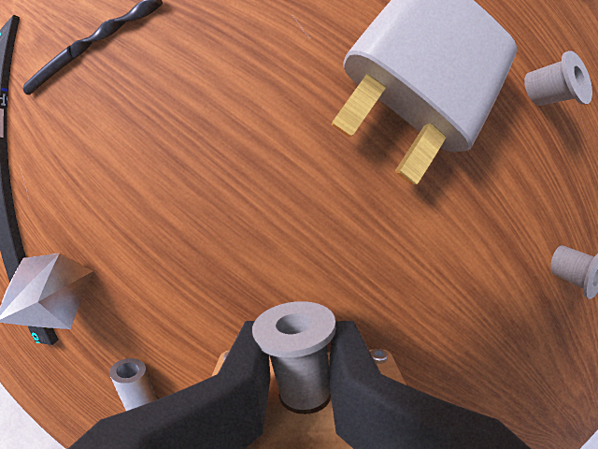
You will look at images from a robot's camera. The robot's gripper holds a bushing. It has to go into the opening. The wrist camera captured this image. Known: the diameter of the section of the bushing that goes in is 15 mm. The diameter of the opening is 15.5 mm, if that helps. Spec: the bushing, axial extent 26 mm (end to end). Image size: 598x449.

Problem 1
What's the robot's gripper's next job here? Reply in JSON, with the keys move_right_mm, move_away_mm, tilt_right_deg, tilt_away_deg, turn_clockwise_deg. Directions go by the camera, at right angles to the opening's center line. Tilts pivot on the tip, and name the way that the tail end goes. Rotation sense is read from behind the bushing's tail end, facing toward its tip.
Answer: {"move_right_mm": -0.1, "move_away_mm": -0.1, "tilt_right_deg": 7, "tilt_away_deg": 4, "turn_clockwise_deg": 0}
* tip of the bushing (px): (305, 390)
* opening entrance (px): (304, 395)
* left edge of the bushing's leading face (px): (280, 391)
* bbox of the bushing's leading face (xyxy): [280, 372, 330, 409]
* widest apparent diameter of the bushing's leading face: 51 px
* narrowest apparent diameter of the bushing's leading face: 37 px
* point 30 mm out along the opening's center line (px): (306, 311)
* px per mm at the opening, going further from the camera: 2.3
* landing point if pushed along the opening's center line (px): (305, 394)
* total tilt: 8°
